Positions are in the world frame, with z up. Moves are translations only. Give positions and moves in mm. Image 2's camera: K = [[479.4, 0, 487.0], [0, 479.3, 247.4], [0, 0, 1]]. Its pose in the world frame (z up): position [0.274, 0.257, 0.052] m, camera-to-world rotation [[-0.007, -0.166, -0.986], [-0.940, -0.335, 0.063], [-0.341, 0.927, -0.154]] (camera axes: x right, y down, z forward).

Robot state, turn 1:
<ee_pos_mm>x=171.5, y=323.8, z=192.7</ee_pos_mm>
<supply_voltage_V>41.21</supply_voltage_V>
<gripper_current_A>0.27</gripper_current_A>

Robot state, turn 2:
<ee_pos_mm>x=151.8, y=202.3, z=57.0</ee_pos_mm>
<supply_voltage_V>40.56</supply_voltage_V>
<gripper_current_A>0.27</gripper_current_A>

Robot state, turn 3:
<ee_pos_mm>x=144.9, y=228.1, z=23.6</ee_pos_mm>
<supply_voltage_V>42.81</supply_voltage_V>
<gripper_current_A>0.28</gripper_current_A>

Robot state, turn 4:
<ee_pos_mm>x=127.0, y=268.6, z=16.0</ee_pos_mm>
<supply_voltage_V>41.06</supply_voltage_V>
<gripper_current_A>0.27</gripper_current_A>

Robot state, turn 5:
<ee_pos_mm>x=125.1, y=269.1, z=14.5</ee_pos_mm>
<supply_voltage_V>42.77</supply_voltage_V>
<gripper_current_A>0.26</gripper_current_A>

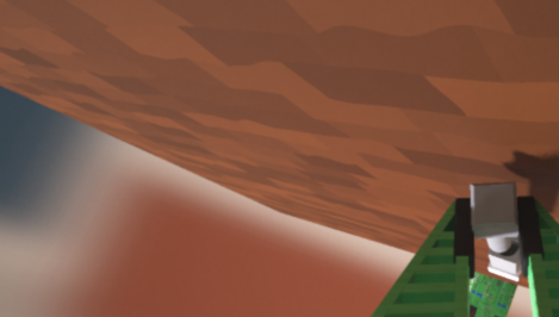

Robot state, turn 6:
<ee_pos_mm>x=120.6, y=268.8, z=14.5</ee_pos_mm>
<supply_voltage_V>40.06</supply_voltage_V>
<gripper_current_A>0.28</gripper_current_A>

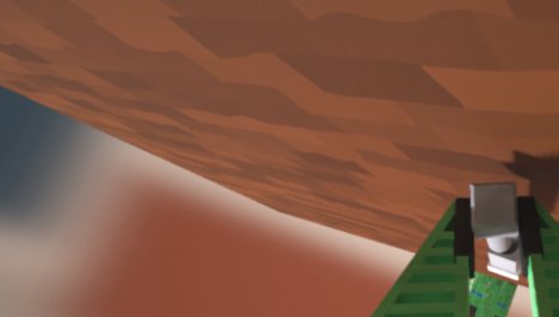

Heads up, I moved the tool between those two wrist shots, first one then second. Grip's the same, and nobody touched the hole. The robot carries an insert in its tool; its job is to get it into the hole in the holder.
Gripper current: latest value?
0.28 A
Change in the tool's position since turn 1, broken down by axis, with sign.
x=-50.9, y=-55.0, z=-178.2
